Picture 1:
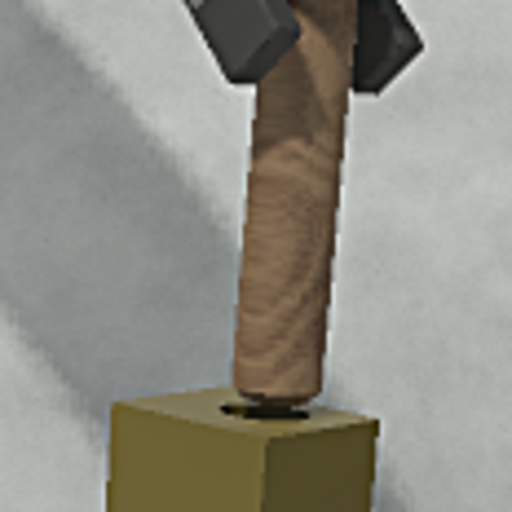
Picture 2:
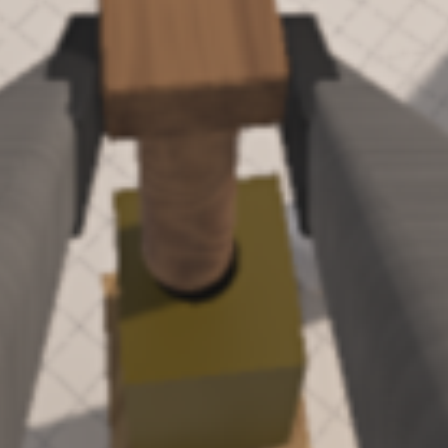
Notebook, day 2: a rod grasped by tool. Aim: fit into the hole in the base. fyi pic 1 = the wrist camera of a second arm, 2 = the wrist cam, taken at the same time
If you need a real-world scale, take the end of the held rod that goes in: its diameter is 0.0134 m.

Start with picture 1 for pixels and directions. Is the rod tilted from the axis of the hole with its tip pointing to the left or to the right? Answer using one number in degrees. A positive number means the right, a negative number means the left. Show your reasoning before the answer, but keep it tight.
Tip at [275, 399]
50 mm back along its center line: [305, 55]
If it were straight, that would be at [305, 55]
The difference has a component of 0.0 px to the left
At about 7.06 px/mm, that's 0.0 / 7.06 = 0.0 mm
Its upper end leans asin(0.0 / 50) = 0° that way
So: 0
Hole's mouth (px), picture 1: [265, 412]
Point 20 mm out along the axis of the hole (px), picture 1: [276, 276]
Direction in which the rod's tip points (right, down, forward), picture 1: [-0.09, 0.96, 0.26]
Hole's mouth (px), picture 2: [195, 258]
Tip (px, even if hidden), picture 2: [187, 248]
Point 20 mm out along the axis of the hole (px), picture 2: [195, 206]
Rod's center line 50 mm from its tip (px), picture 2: [187, 95]
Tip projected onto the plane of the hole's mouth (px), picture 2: [187, 253]
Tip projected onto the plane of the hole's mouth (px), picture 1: [274, 412]
